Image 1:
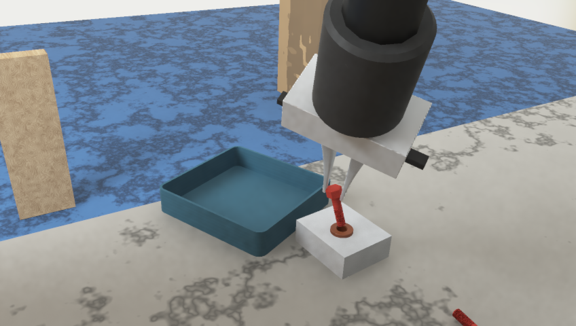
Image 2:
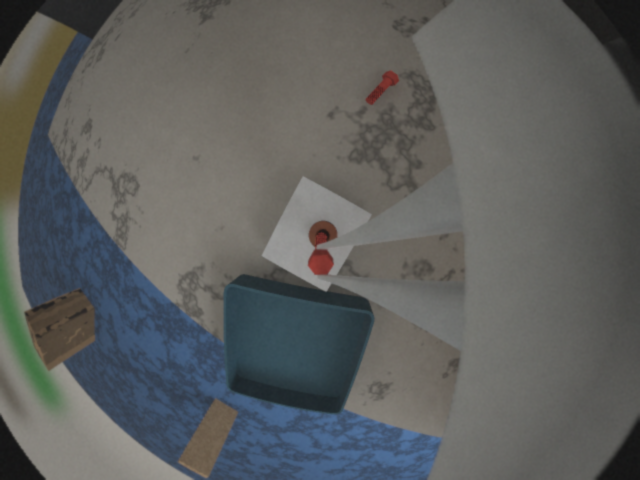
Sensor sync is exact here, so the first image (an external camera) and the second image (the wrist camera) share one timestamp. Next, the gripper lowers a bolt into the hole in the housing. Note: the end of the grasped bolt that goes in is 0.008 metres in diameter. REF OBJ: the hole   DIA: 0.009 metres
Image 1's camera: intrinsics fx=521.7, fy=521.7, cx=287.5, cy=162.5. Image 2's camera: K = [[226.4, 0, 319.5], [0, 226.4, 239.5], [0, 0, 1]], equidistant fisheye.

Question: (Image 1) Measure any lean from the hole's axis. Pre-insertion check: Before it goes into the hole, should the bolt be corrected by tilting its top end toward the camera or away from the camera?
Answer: Its top end should be tilted 2° toward the camera.

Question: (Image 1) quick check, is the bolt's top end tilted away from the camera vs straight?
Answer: yes

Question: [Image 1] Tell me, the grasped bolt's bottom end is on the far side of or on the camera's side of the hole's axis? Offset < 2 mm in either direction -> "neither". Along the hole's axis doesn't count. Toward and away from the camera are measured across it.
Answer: neither
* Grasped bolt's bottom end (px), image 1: (341, 224)
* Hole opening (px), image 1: (341, 228)
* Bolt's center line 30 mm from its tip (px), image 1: (335, 195)
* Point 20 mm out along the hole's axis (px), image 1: (343, 209)
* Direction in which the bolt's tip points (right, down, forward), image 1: [0.23, 0.89, 0.39]
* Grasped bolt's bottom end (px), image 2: (321, 237)
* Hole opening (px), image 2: (323, 235)
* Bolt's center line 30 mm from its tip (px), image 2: (320, 258)
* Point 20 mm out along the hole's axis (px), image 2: (321, 239)
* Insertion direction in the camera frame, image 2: [0.06, -0.15, 0.99]
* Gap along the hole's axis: 3 mm
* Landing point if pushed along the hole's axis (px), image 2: (321, 237)
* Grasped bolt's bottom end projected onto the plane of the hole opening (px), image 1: (341, 227)

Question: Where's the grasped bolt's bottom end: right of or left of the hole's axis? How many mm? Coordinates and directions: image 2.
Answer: Left, 1 mm
